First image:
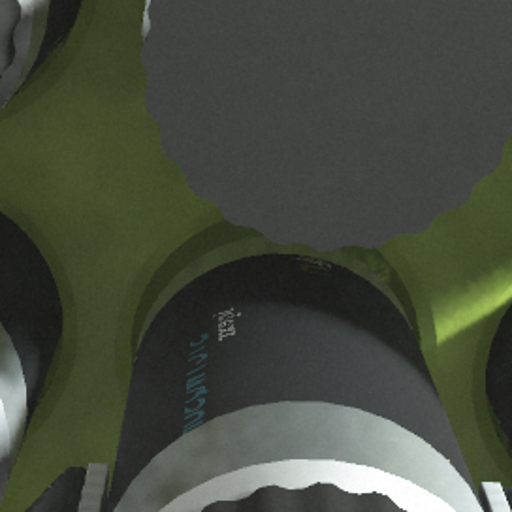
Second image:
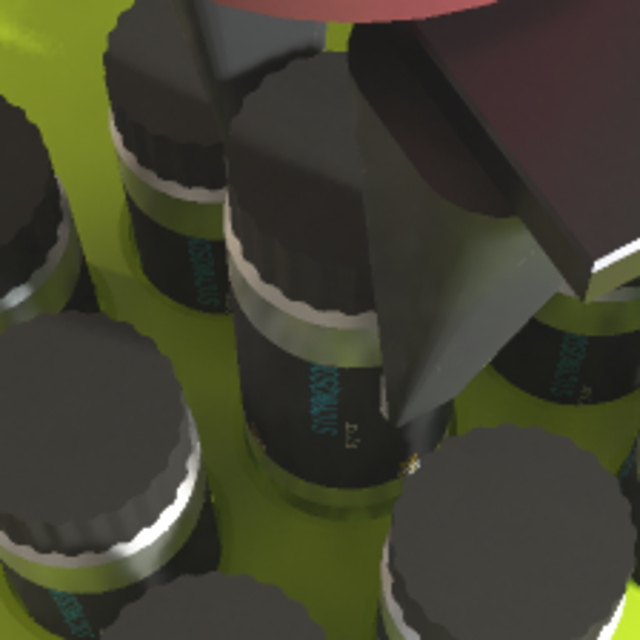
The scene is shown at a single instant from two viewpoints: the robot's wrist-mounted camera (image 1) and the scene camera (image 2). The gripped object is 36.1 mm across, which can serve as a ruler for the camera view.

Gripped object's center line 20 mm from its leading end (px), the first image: [282, 435]
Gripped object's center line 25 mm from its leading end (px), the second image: [349, 347]
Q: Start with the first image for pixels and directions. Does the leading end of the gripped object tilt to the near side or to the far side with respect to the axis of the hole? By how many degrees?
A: 1 deg to the far side
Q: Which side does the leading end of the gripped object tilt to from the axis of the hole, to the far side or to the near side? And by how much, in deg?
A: 1 deg to the far side
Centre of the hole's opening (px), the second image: [350, 420]
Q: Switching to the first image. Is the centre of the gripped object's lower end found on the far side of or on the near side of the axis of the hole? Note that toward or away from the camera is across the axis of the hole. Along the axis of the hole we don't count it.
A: Far side
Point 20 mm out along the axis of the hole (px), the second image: [350, 366]
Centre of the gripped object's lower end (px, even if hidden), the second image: [347, 417]
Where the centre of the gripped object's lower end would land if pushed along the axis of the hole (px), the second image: [347, 422]
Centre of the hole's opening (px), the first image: [275, 354]
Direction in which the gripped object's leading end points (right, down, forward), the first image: [-0.01, -0.16, 0.99]
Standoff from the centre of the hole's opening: 2.1 mm
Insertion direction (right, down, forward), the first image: [0.00, -0.17, 0.99]
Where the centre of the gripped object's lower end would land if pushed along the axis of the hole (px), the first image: [275, 359]
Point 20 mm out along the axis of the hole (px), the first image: [280, 423]
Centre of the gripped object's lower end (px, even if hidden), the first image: [275, 366]
